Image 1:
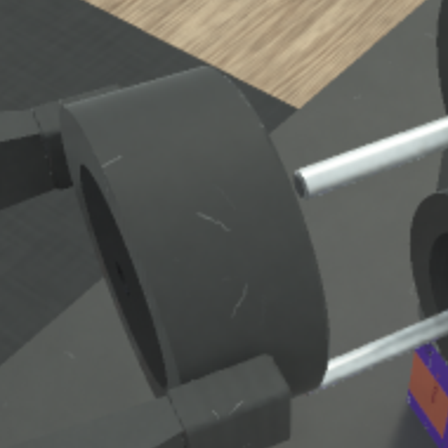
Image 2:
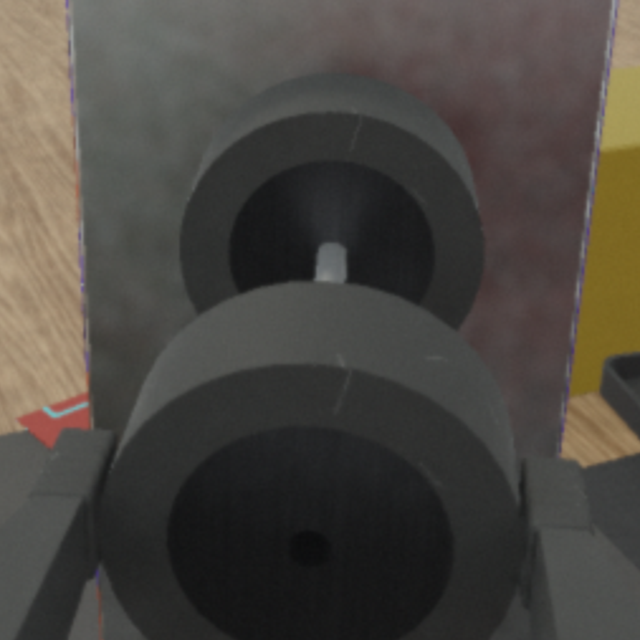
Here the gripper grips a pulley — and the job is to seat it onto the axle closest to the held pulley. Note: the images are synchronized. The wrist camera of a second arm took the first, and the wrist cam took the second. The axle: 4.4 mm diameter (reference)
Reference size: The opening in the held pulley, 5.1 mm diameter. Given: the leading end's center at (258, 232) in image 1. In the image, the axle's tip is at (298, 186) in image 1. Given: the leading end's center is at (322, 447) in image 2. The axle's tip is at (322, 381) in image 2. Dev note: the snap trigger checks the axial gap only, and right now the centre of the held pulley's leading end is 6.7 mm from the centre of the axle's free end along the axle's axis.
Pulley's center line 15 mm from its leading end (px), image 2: (313, 518)
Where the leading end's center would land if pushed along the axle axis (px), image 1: (300, 216)
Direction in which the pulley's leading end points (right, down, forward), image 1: [0.89, -0.35, 0.29]
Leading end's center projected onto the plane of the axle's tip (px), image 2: (324, 419)
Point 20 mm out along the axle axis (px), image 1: (168, 233)
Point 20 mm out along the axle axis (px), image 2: (316, 468)

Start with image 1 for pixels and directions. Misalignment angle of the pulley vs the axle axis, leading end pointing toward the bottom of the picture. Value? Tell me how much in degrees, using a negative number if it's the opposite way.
1.5

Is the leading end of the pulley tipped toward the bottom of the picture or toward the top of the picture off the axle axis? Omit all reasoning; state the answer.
Down

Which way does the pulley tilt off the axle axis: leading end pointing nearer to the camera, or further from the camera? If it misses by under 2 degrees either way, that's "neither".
neither
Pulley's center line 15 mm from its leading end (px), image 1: (161, 265)

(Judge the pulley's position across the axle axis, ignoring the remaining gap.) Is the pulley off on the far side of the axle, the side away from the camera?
Yes

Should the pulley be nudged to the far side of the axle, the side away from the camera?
No
